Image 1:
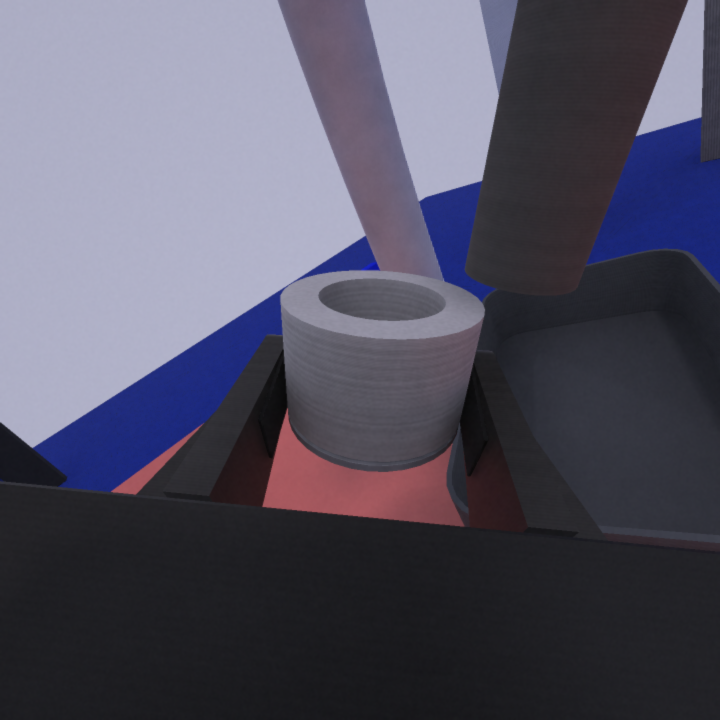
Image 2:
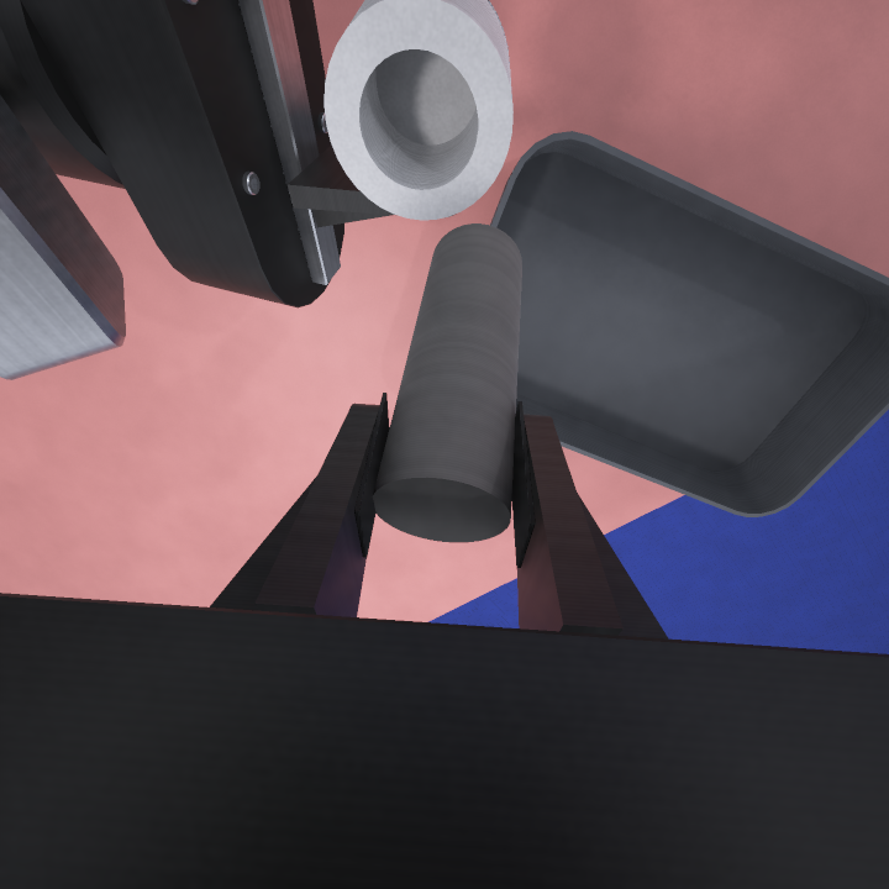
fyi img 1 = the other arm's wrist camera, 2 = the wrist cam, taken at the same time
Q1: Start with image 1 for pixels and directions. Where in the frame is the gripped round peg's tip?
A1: (518, 275)
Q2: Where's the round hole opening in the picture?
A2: (381, 296)
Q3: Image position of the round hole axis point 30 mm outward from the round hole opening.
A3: (397, 99)
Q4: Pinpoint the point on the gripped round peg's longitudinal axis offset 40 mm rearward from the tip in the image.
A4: (591, 21)
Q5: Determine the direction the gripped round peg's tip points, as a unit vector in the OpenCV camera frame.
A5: [-0.03, 0.84, 0.55]
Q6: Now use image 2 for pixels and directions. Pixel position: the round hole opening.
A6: (418, 127)
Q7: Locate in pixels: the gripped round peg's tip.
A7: (476, 268)
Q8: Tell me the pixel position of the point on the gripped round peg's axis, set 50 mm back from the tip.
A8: (453, 424)
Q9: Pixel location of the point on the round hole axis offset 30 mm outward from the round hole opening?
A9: (401, 204)
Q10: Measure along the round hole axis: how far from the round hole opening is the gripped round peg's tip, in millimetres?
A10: 2 mm
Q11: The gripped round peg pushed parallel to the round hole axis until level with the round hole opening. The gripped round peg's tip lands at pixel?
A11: (476, 263)
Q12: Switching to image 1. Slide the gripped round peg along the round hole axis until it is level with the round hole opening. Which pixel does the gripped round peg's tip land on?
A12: (516, 285)
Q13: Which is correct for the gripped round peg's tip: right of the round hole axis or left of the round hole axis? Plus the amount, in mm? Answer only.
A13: right, 26 mm
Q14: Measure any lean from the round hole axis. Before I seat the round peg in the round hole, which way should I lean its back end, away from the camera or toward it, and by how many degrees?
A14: Away from the camera, by 4 degrees.
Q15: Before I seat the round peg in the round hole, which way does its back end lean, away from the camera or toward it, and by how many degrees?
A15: Toward the camera, by 4 degrees.
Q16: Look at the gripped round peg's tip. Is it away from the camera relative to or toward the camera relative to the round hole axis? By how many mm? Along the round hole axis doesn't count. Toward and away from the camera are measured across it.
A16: away, 19 mm
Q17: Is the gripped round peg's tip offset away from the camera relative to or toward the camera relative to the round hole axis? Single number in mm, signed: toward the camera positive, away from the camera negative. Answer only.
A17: -19
